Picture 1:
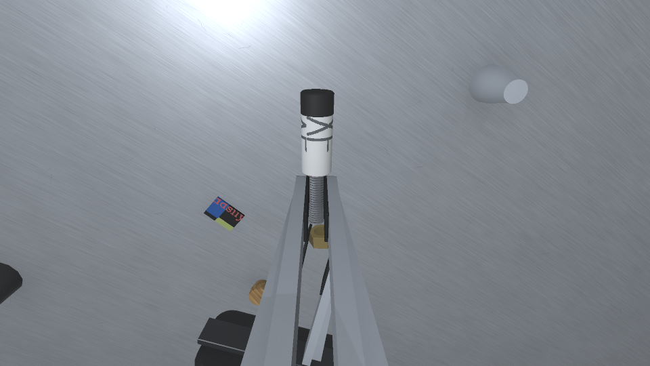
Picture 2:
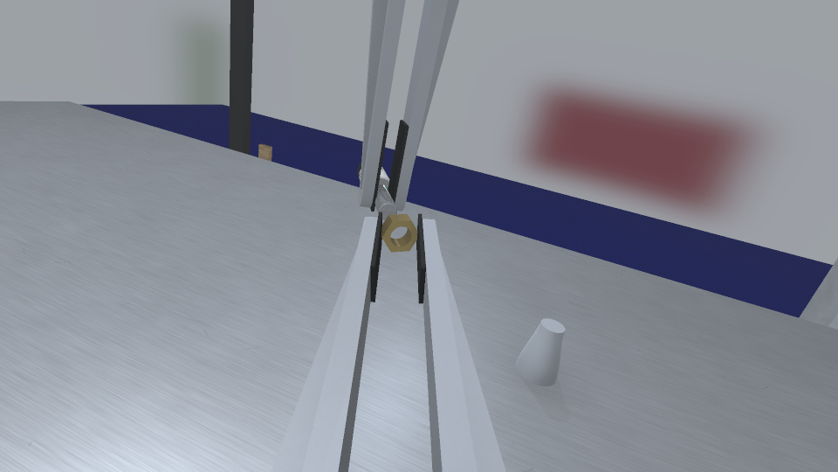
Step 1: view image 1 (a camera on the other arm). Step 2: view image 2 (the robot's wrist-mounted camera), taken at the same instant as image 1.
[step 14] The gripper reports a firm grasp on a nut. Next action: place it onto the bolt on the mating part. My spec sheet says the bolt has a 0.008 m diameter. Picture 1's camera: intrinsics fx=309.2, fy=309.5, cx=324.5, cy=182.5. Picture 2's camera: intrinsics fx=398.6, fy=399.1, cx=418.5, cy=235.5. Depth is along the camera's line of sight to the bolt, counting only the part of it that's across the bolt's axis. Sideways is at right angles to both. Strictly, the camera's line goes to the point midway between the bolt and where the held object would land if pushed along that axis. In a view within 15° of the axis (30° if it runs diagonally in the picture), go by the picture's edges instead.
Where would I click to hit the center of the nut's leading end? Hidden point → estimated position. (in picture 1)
(321, 230)

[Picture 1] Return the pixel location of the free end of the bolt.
(316, 221)

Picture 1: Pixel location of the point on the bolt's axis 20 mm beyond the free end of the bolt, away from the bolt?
(315, 252)

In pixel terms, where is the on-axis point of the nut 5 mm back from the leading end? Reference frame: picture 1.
(321, 238)

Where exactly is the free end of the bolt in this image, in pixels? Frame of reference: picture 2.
(388, 212)

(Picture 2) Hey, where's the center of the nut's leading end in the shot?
(397, 229)

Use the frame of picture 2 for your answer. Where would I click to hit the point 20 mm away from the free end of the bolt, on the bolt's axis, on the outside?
(396, 231)

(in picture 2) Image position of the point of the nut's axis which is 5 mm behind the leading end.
(400, 234)

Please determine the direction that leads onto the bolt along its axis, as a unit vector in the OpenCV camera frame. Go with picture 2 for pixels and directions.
[-0.22, -0.40, 0.89]

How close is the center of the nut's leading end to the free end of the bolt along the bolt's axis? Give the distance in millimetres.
8.4 mm

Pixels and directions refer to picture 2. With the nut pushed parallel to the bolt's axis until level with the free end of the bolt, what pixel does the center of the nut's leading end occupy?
(393, 221)

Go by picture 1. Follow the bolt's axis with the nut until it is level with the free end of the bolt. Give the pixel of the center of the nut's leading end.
(321, 217)

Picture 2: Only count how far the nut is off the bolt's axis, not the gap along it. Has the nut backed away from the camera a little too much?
Yes

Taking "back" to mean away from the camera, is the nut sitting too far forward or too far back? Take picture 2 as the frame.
too far back

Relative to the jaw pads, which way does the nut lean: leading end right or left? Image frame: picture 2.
Left
